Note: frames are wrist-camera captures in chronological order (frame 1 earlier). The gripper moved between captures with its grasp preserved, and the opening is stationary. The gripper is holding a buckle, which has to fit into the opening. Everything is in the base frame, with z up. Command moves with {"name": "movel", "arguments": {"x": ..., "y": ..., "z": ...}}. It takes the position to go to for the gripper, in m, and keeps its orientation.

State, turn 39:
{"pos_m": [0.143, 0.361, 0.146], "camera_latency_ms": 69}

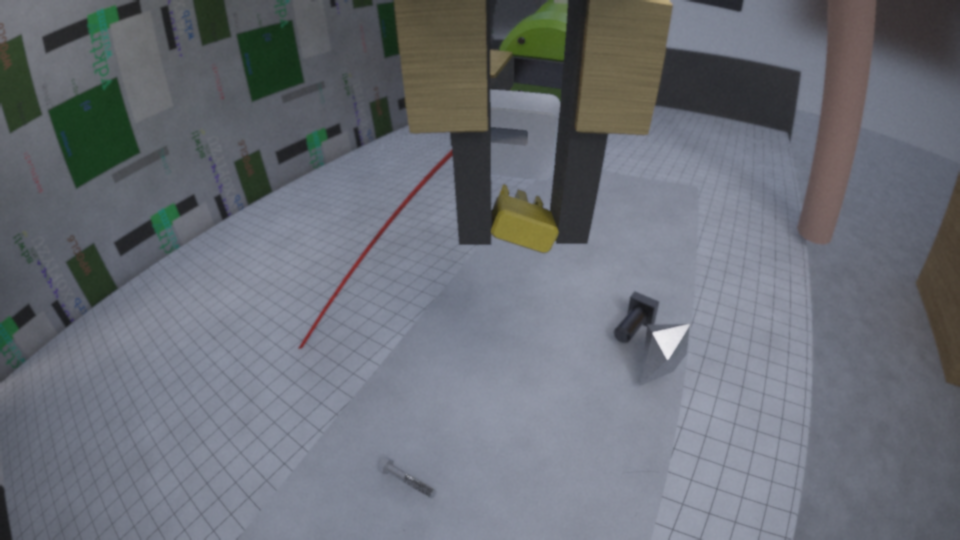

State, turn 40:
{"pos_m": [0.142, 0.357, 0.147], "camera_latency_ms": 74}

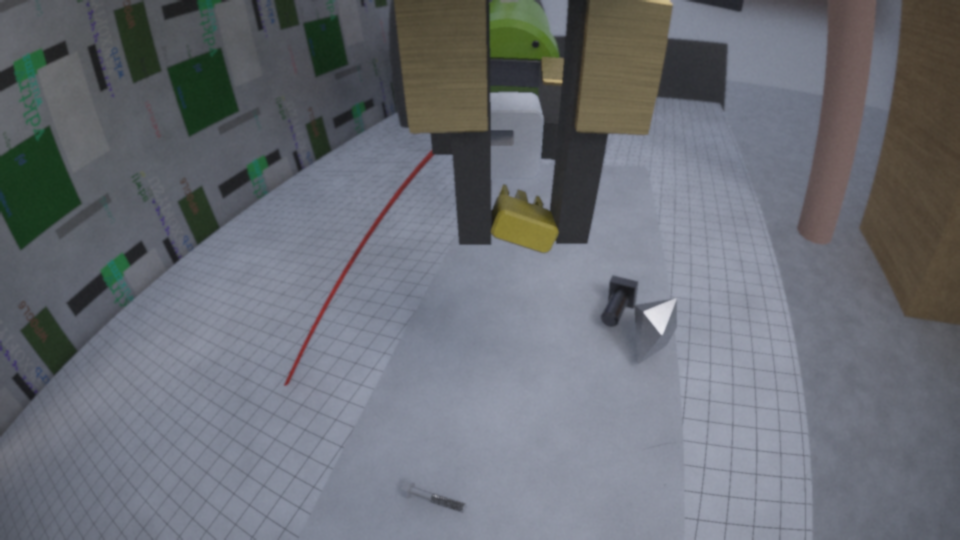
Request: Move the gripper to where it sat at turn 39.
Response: {"name": "movel", "arguments": {"x": 0.143, "y": 0.361, "z": 0.146}}
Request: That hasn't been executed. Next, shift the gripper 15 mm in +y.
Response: {"name": "movel", "arguments": {"x": 0.142, "y": 0.372, "z": 0.147}}
